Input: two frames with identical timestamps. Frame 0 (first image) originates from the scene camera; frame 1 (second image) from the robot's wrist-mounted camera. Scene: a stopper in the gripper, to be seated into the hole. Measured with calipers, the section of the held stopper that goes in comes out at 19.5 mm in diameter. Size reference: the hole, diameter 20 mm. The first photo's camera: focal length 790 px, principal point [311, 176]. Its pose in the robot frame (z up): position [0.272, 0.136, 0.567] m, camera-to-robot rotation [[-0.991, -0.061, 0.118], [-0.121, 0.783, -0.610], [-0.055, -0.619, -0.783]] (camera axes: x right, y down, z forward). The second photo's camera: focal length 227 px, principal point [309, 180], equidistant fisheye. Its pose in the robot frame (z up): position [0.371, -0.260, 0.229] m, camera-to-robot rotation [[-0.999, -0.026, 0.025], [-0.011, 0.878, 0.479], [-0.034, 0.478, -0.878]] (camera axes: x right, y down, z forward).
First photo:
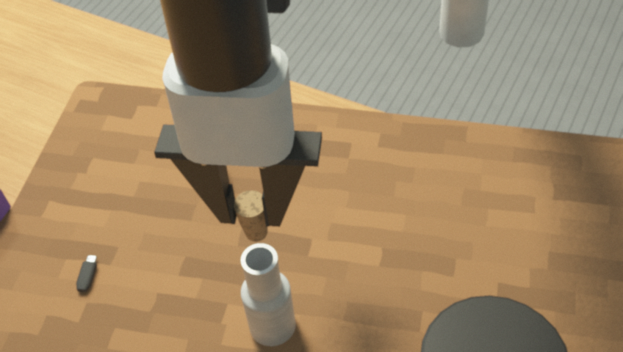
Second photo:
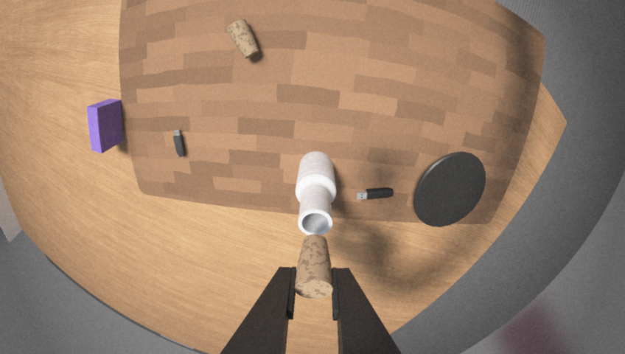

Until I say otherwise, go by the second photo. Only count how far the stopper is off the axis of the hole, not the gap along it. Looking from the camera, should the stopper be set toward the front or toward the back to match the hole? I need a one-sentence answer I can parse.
It should be set toward the back.

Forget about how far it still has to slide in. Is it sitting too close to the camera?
Yes

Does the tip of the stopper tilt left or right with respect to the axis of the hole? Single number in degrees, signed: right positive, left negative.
0

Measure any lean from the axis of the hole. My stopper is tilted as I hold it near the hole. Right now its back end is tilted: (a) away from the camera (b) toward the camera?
a

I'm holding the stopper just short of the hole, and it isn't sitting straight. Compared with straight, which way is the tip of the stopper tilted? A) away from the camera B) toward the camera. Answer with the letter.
B

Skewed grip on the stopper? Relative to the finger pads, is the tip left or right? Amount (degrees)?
Right, 1°

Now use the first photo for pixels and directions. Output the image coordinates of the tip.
[256, 232]

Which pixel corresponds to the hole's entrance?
[259, 258]

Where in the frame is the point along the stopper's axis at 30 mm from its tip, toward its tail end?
[250, 208]

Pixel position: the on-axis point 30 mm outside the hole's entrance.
[254, 234]

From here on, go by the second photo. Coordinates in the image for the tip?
[315, 242]

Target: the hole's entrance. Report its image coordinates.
[315, 223]

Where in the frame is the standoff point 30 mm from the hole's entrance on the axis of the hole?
[314, 253]

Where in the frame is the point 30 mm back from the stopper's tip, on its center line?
[313, 281]

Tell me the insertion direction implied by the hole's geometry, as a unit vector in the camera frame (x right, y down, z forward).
[0.03, -0.48, 0.88]

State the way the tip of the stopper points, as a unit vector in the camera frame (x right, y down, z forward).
[0.04, -0.53, 0.85]

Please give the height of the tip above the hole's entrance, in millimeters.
25 mm

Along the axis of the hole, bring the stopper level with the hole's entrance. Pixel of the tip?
[315, 218]

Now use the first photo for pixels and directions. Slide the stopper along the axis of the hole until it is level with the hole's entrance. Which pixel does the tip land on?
[260, 252]
